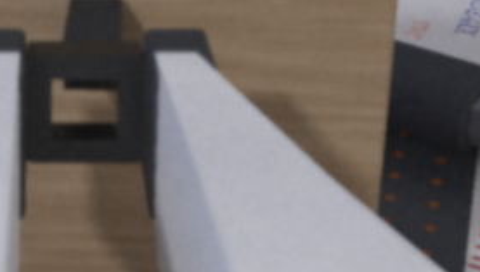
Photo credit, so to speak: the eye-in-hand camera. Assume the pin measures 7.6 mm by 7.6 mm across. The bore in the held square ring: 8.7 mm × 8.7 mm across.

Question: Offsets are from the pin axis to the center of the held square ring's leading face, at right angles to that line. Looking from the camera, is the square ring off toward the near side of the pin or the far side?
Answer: Far side

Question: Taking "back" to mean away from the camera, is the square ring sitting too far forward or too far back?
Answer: too far back

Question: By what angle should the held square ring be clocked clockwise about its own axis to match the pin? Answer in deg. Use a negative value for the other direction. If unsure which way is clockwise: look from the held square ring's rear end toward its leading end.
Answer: -1

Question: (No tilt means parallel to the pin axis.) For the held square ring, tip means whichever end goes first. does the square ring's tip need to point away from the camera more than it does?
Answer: no

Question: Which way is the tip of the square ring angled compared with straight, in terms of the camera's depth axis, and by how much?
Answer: Away from the camera, 8°

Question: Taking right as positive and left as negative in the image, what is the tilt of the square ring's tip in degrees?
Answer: -5°

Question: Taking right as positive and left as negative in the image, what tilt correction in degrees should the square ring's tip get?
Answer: 5°
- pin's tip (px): x=89, y=70
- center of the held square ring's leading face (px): x=83, y=93
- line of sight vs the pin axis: 29°
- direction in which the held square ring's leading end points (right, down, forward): [0.00, -0.36, 0.93]
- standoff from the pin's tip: 0.5 cm
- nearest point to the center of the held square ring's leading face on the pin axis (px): x=86, y=86
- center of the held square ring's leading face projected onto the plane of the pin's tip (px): x=86, y=76
